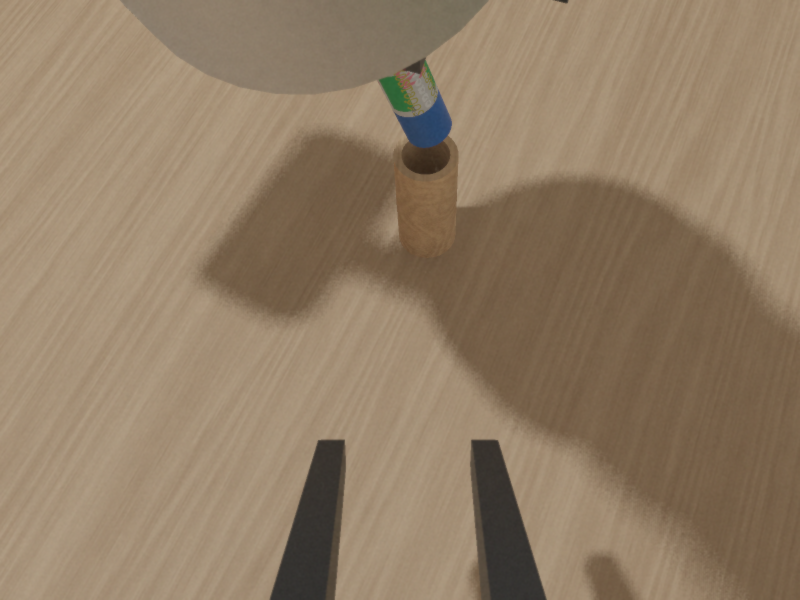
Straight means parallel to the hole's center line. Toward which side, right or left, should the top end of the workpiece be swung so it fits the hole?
right

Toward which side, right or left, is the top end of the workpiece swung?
left

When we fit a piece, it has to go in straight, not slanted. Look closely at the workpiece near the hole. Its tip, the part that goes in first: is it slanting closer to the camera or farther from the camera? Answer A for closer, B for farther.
B

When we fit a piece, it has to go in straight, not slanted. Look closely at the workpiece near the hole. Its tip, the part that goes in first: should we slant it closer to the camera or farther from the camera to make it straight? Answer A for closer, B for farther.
A

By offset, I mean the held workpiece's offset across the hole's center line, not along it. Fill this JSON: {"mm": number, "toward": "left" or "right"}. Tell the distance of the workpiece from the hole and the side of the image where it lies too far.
{"mm": 1, "toward": "right"}

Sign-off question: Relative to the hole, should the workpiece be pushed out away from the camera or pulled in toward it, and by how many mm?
In toward the camera, 3 mm

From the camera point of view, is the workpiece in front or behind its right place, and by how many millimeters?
Behind, 3 mm

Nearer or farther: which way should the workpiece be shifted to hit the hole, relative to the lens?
Nearer
